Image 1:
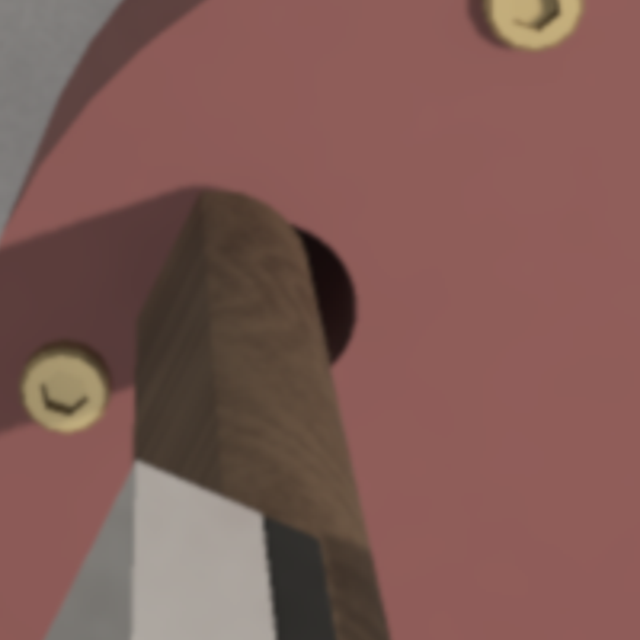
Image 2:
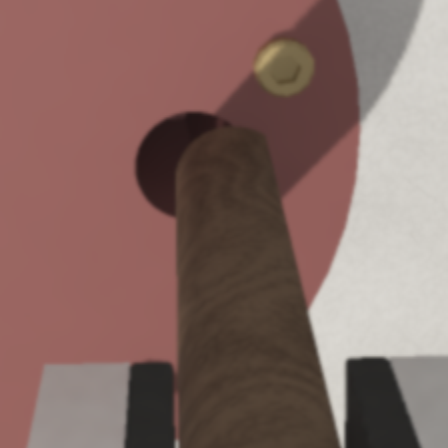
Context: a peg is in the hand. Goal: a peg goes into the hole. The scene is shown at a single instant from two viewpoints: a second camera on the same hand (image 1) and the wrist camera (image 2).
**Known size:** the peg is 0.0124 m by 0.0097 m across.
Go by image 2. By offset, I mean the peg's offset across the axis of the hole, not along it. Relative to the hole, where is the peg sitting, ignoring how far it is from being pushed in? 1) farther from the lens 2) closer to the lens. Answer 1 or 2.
1
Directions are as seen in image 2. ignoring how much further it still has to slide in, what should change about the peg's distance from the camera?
make it closer
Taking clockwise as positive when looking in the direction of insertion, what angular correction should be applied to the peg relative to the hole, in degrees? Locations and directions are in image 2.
23°
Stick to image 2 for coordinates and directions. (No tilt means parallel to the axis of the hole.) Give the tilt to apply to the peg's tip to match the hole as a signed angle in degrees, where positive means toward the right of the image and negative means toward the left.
-3°
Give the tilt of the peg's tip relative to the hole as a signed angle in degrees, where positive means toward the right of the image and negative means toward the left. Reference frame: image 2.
+3°
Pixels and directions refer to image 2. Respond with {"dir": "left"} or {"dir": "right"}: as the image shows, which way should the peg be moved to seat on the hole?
{"dir": "left"}
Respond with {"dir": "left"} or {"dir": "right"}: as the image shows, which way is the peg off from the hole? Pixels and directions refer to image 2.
{"dir": "right"}
